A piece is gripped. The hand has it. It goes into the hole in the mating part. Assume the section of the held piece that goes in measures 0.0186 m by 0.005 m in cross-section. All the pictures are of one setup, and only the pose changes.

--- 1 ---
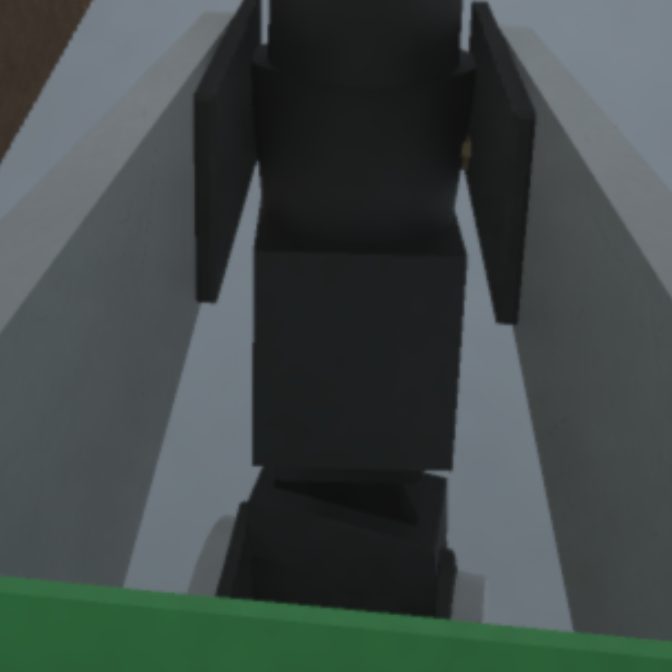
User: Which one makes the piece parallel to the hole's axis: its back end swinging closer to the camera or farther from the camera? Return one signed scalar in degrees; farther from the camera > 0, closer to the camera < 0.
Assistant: 2
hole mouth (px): (348, 486)
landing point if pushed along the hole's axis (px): (349, 485)

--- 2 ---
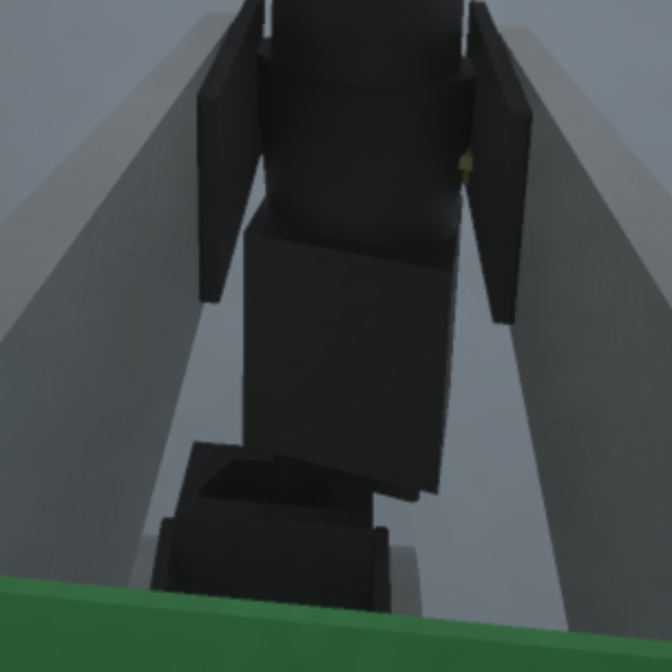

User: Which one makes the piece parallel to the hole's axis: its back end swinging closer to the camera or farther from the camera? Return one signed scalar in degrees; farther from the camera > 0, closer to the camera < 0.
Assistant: 0
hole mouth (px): (278, 482)
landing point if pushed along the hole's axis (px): (348, 469)

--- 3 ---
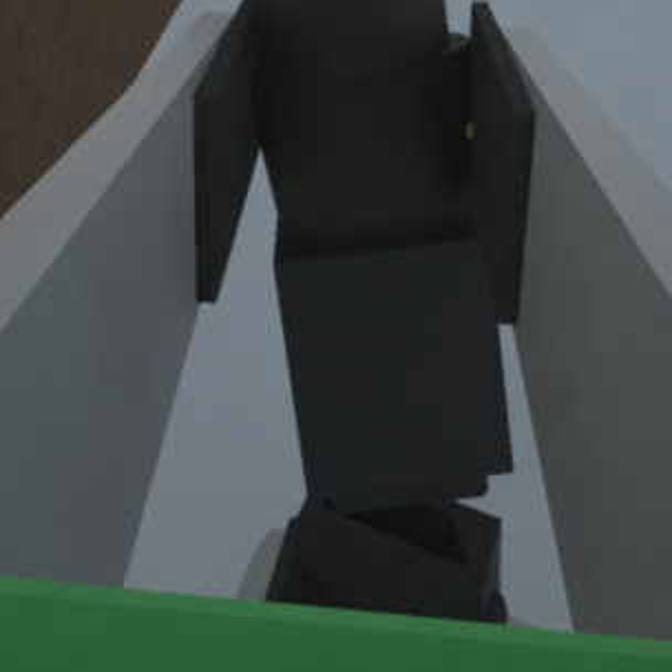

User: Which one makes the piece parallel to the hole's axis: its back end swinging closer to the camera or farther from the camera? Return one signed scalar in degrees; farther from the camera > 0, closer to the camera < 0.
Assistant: -2
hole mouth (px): (398, 515)
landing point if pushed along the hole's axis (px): (410, 529)

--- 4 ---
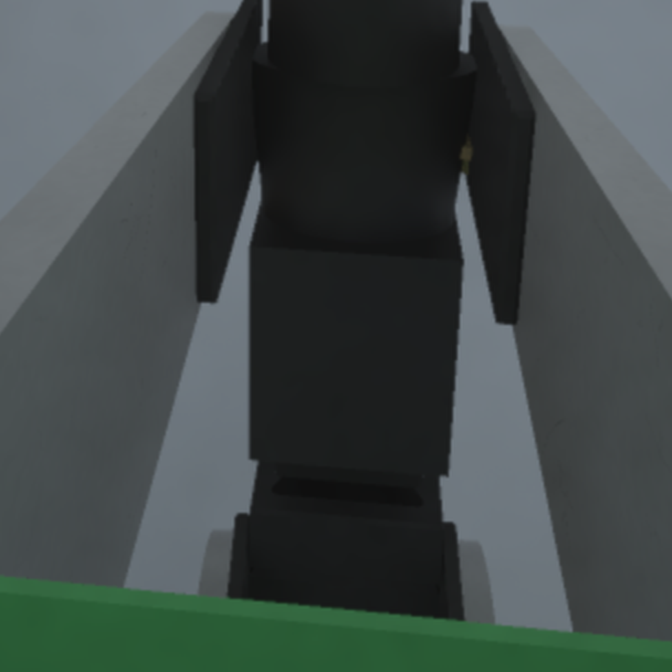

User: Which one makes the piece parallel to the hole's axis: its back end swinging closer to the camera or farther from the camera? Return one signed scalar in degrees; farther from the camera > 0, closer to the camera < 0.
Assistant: 0
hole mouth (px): (347, 479)
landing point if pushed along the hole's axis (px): (347, 479)

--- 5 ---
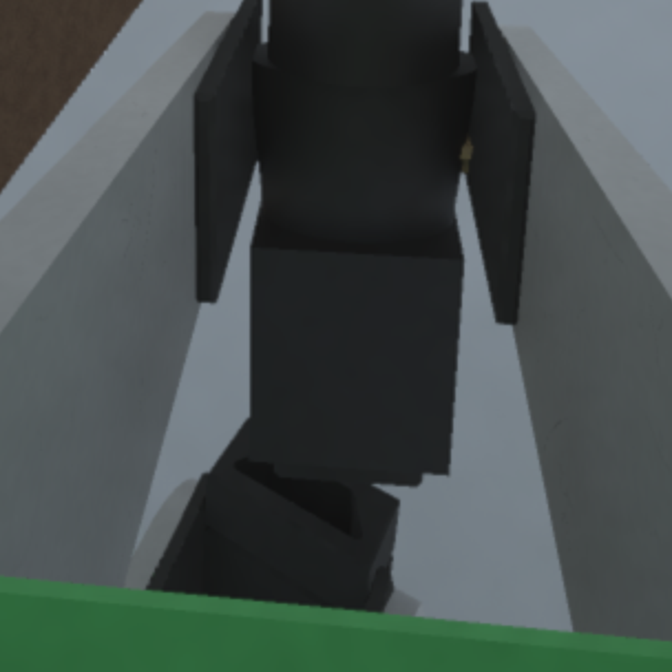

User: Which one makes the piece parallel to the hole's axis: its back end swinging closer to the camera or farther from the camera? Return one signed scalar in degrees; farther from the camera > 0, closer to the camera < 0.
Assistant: -1
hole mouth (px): (303, 484)
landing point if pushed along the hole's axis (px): (344, 505)

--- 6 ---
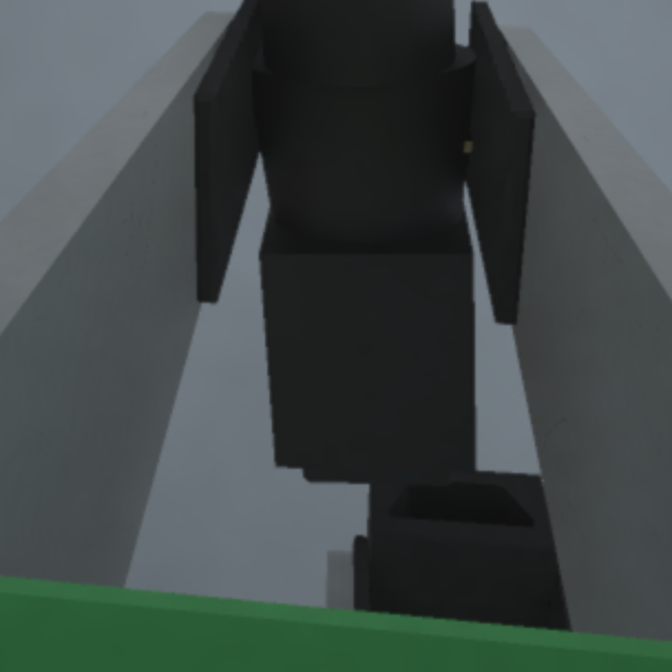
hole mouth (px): (459, 501)
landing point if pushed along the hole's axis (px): (374, 524)

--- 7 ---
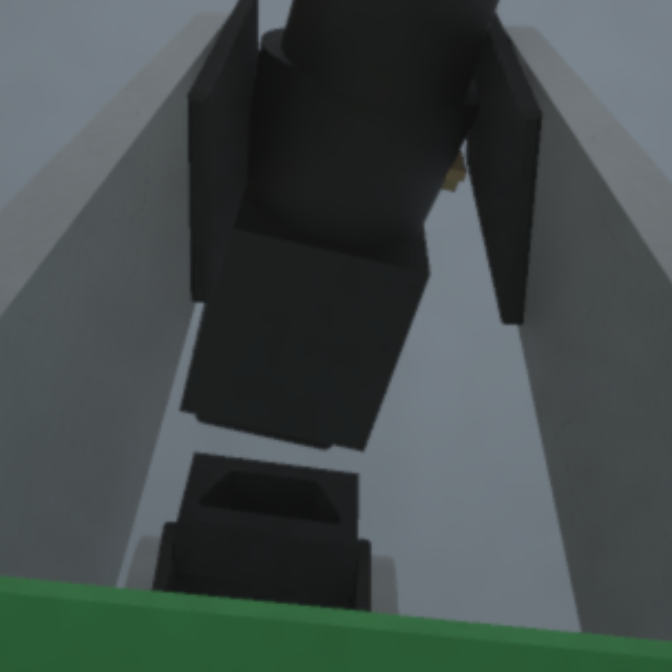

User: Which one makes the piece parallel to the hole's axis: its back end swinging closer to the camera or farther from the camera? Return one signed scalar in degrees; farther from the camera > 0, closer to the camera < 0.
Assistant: 6
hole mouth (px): (271, 494)
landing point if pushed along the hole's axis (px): (259, 485)

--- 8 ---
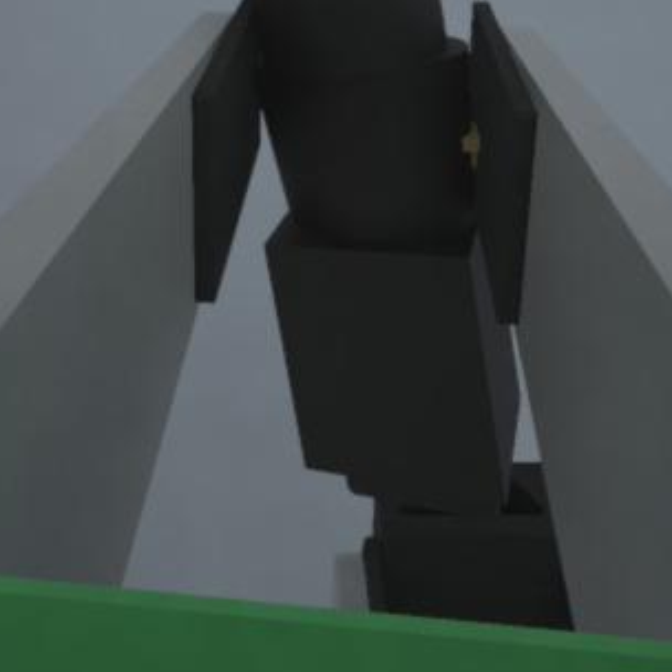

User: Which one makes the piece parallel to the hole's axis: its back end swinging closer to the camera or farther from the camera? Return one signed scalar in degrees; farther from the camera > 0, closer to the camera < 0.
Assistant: -3
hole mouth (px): (468, 494)
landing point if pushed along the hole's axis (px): (421, 549)
